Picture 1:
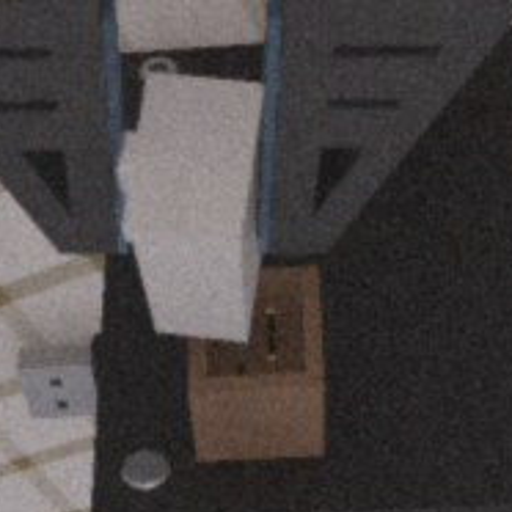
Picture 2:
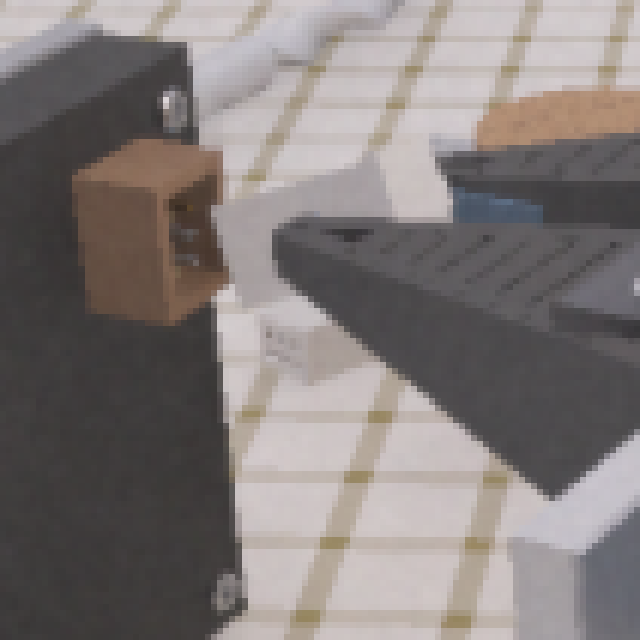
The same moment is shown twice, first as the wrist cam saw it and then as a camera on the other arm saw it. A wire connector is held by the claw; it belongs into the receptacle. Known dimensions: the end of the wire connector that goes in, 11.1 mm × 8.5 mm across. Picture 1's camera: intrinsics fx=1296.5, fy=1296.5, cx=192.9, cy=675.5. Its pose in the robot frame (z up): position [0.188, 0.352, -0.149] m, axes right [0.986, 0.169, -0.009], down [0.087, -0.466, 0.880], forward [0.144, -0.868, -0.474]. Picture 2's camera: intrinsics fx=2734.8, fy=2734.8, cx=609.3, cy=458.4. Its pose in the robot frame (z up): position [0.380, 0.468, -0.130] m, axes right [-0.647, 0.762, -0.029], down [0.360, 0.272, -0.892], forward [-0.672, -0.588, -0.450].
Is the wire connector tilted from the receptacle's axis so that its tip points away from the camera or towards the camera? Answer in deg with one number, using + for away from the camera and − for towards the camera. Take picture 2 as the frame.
11
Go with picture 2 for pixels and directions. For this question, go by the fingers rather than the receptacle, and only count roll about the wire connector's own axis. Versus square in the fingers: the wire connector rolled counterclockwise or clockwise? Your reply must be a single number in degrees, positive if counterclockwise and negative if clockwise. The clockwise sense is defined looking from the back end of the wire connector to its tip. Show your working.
Across its tip, its midline runs from (233, 201) to (264, 302)
Square in the fingers, that would run from (228, 203) to (269, 300)
So it's rolled about 9° clockwise
Final answer: -9
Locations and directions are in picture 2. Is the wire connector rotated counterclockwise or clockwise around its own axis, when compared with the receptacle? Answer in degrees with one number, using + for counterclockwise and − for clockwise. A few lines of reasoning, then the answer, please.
Across its tip, its midline runs from (233, 201) to (264, 302)
Matched to the receptacle, that would run from (227, 203) to (269, 299)
So it's rolled about 10° clockwise
Final answer: -10
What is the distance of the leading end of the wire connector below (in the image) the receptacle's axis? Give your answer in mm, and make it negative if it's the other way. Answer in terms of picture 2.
0.6
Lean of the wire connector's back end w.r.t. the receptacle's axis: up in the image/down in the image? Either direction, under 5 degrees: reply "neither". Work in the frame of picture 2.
Up
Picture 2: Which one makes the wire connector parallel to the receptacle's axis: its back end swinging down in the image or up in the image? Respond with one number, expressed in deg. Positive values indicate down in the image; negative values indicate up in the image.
19
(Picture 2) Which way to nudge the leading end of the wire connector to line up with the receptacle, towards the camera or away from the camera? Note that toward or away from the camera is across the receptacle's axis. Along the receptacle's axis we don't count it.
Towards
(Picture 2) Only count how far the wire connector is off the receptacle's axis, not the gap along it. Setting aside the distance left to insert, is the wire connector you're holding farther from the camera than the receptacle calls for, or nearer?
Farther
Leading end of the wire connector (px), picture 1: (210, 281)
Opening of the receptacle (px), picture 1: (254, 327)
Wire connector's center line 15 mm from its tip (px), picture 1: (200, 205)
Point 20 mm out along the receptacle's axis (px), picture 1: (243, 152)
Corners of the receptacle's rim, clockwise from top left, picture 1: (206, 284), (301, 279), (305, 372), (206, 377)
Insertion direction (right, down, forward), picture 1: [0.09, 0.47, 0.88]
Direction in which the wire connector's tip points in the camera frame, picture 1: [0.07, 0.11, 0.99]
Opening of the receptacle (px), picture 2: (196, 237)
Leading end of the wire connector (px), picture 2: (248, 252)
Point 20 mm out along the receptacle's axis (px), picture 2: (362, 264)
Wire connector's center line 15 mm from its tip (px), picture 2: (358, 220)
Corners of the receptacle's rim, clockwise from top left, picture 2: (166, 199), (215, 169), (225, 273), (177, 305)
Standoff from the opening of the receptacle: 3.7 mm
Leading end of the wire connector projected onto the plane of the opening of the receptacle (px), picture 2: (219, 247)
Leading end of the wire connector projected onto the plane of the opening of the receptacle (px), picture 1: (213, 309)
